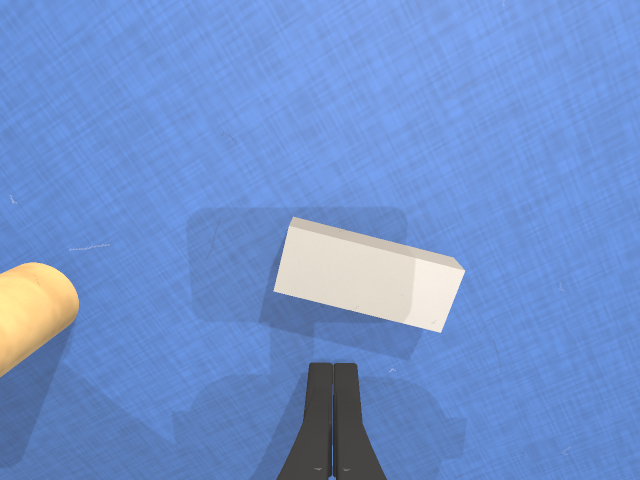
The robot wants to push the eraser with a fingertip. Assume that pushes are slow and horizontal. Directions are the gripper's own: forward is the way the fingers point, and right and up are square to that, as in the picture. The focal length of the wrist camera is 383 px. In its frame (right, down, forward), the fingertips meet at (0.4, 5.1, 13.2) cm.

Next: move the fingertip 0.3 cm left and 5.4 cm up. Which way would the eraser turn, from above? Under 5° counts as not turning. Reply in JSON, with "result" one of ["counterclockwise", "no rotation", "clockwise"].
{"result": "clockwise"}

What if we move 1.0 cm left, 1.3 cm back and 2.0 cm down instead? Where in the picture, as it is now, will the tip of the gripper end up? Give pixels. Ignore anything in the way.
(300, 464)

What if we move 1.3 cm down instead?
(332, 418)

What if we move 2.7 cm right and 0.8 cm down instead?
(410, 407)

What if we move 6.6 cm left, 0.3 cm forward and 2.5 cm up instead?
(139, 315)

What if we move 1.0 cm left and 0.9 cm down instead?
(303, 407)
